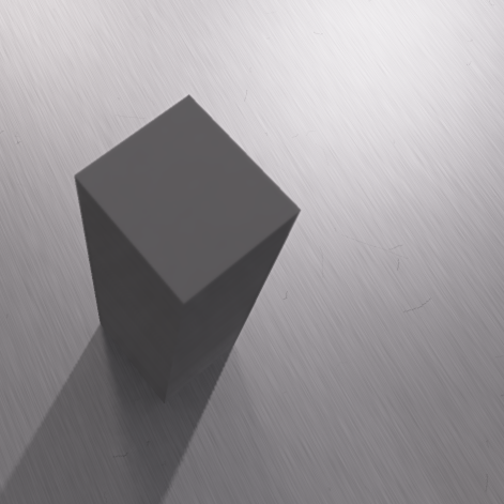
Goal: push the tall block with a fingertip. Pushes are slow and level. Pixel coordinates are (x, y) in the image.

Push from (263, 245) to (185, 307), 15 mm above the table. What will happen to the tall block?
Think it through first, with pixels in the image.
In the image, it goes mostly left.
The center of mass is at (174, 281). Projected to the push's height, it's at (168, 323).
The push's line passes through the center of mass.
Pushing left, through the center of mass, slides it with almost no turn.
Answer: It slides along with almost no turn.
